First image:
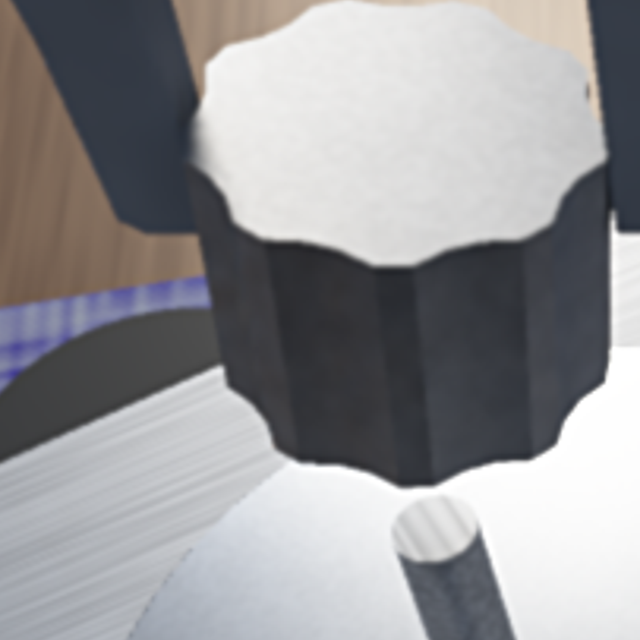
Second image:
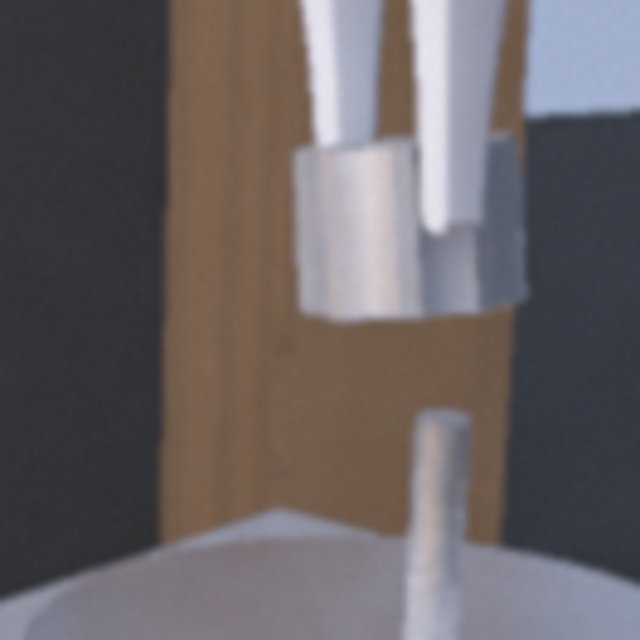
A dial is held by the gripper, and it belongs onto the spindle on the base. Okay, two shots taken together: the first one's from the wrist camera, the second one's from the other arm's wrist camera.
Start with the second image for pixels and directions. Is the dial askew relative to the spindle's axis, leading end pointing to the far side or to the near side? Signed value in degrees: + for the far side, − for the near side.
-7
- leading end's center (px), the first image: [420, 354]
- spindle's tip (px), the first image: [434, 527]
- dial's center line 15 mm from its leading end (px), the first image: [400, 157]
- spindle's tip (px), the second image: [443, 417]
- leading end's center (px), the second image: [413, 306]
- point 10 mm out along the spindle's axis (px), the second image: [448, 327]
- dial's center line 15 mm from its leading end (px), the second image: [406, 165]
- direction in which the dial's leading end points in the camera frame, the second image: [0.07, 0.98, 0.17]
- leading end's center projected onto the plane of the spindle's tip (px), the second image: [407, 416]
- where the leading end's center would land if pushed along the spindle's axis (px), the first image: [462, 486]

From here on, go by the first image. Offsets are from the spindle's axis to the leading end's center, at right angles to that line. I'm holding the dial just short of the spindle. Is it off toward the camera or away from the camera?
It's off away from the camera.

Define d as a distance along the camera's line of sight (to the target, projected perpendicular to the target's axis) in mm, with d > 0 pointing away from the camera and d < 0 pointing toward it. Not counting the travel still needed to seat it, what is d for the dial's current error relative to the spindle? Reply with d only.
2.8
